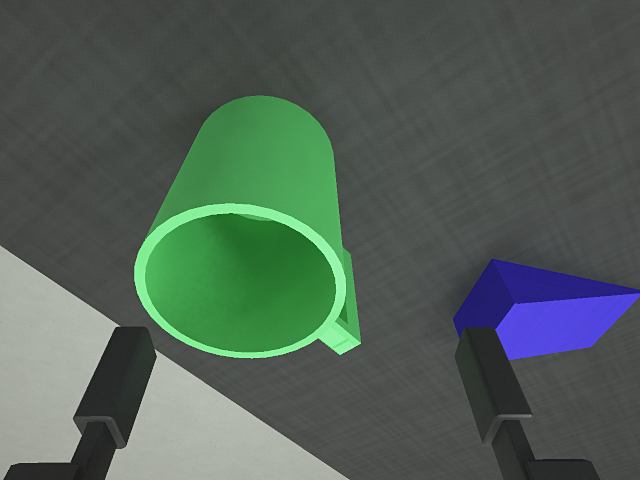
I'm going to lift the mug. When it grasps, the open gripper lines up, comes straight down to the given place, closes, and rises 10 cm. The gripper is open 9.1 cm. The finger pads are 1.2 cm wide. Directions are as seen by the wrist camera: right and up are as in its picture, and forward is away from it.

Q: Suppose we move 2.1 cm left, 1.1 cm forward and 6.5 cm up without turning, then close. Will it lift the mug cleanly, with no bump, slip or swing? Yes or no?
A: No
